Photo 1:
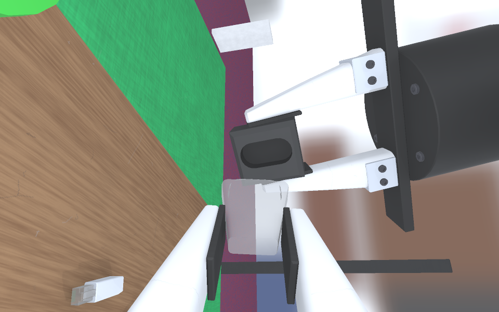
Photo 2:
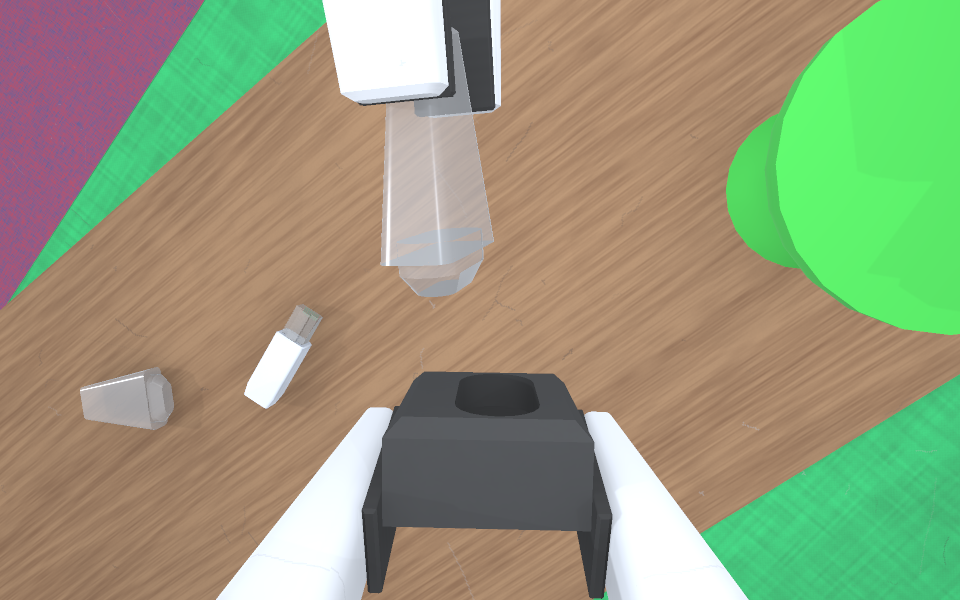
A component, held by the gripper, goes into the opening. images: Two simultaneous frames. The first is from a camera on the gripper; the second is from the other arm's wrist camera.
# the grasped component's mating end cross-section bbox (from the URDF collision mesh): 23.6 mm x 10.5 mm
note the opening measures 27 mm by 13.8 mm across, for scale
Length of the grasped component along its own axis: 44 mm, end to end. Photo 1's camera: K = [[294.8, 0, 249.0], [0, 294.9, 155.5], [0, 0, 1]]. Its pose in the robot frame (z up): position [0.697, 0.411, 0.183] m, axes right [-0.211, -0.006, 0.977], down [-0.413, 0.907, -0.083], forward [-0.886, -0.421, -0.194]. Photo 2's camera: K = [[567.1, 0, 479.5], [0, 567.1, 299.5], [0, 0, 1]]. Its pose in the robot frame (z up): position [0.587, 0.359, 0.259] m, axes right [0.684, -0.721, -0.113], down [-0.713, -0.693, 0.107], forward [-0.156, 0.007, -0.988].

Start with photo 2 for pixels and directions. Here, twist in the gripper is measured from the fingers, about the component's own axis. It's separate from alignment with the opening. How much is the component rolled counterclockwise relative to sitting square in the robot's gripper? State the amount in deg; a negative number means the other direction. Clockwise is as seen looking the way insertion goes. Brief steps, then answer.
Across its tip, its midline runs from (428, 287) to (463, 287)
Square in the fingers, that would run from (428, 287) to (463, 287)
So it's rolled about 0°
So: 0
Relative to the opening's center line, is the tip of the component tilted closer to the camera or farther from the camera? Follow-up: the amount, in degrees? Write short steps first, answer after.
If it were straight, the component would be seen about 85° from end-on
It's seen about 79° from end-on
Its rear end leans 85 - 79 = 6° closer to the camera, so its tip points farther from the camera
So: Farther, 6 deg
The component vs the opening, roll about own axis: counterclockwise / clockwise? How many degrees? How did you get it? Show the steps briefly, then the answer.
Across its tip, its midline runs from (428, 287) to (463, 287)
Matched to the opening, that would run from (426, 288) to (464, 286)
So it's rolled about 15° clockwise
So: Clockwise, 15 deg
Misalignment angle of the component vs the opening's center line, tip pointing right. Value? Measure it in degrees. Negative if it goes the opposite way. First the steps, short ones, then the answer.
Tip at (445, 287)
30 mm back along its center line: (432, 113)
If it were straight, that would be at (447, 116)
The difference has a component of 13.5 px left
At about 5.83 px/mm, that's 13.5 / 5.83 = 2.3 mm
Its rear end leans asin(2.3 / 30) = 4° that way, so its tip points right
So: 4
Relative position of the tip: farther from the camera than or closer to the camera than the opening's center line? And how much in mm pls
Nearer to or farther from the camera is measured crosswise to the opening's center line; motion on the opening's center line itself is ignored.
Farther, 5.6 mm
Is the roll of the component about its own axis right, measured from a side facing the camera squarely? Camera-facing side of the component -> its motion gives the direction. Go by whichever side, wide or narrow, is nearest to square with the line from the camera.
No
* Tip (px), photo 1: (255, 185)
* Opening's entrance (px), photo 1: (265, 153)
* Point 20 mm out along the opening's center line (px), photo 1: (260, 167)
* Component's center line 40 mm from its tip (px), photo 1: (253, 239)
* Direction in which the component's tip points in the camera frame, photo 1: [0.03, -0.36, 0.93]
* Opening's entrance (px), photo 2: (496, 392)
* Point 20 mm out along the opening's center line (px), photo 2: (498, 277)
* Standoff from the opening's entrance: 17.7 mm
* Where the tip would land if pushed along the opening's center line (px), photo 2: (445, 383)
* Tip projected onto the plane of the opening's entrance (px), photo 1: (259, 172)
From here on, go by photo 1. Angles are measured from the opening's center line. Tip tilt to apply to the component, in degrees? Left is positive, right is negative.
-8°
